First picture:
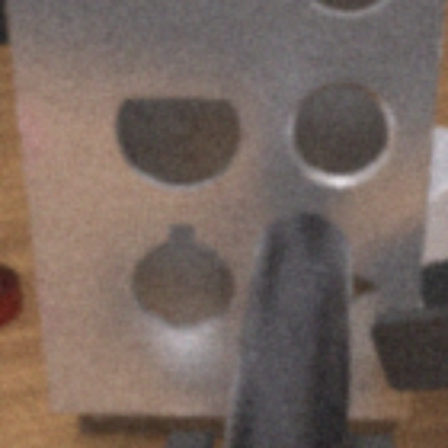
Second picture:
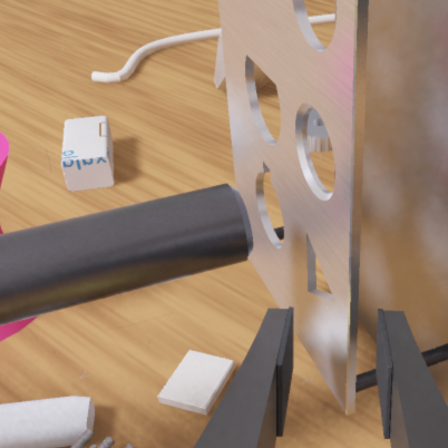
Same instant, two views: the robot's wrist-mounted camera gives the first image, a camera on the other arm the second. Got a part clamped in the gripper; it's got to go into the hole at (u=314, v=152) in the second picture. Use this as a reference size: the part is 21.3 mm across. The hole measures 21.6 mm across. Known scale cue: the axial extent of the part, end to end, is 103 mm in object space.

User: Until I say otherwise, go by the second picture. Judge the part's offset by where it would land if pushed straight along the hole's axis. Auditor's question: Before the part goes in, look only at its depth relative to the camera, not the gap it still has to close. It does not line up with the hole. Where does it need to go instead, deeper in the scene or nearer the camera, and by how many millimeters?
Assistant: Nearer the camera, 17.7 mm
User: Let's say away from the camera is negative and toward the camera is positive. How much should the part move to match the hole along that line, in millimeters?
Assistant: +17.7 mm
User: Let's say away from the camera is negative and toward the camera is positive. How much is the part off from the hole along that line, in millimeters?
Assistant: -17.7 mm
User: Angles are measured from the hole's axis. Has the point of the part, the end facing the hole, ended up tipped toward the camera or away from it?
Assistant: Toward the camera
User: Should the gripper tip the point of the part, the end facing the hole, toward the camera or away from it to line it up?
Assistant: Away from it
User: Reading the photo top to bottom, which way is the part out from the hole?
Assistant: Toward the bottom
